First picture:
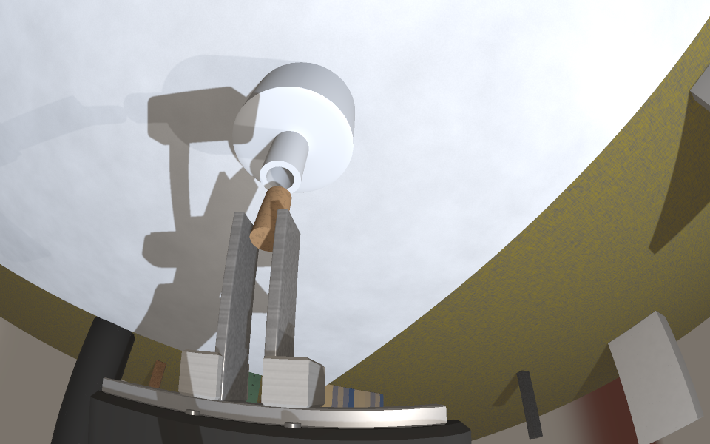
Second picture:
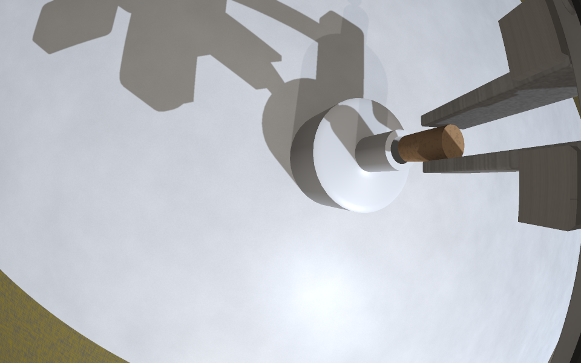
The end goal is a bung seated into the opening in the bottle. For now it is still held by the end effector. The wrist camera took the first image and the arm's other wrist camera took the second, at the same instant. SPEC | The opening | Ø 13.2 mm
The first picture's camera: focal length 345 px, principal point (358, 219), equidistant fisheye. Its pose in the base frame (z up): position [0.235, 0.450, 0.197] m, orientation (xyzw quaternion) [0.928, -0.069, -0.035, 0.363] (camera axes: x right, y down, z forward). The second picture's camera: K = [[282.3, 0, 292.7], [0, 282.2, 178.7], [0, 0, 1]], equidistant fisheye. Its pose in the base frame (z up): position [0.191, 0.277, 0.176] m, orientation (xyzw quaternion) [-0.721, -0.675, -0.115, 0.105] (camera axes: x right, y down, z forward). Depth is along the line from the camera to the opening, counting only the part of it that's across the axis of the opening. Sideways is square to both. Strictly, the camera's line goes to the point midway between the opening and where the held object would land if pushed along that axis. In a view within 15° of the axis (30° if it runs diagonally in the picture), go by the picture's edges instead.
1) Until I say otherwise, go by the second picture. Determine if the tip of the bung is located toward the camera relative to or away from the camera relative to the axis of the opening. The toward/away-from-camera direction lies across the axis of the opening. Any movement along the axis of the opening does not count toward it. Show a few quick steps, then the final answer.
The second picture: tip at (408, 148), opening at (401, 150)
The first picture: tip at (278, 196), opening at (280, 178)
Let g be the gap along the axis, d the offset away from the second picture's camera, and s the offset downward in the second picture
s ≈ -0.3 mm
In the second picture it looks 3.1 mm out along the axis: 0.65 g + 0.76 d = 3.1
In the first picture it looks 7.9 mm out along the axis: 0.62 g - 0.63 d - 0.46 s = 7.9
Solving: g = 8.9 mm, d = -3.5 mm
Answer: Toward
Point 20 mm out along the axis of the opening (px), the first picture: (271, 207)
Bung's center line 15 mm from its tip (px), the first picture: (272, 219)
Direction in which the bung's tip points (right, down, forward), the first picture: [0.01, -0.68, 0.73]
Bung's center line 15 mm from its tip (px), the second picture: (432, 145)
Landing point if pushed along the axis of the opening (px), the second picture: (395, 150)
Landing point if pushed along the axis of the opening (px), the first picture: (282, 184)
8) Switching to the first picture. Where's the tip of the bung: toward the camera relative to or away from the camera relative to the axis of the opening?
Away
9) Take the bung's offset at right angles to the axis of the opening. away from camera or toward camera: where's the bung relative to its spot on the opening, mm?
away from camera, 3.0 mm
